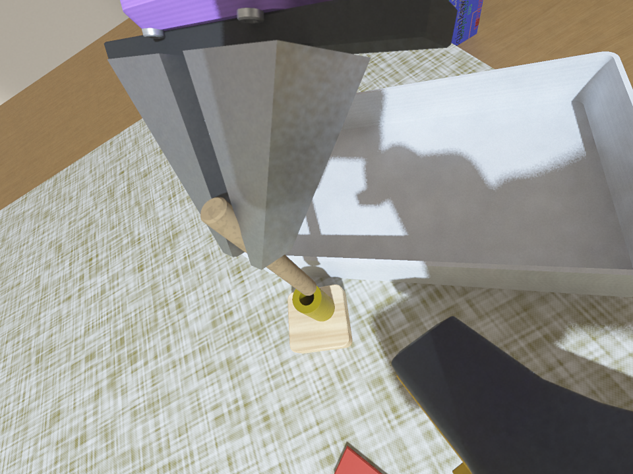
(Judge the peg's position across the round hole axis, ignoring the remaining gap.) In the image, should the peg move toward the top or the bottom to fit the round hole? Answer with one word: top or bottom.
bottom
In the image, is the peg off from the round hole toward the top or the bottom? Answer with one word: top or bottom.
top
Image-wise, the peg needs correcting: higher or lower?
Lower
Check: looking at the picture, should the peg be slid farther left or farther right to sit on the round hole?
Farther left
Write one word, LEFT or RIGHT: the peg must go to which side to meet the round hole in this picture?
LEFT
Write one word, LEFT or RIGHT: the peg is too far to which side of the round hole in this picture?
RIGHT
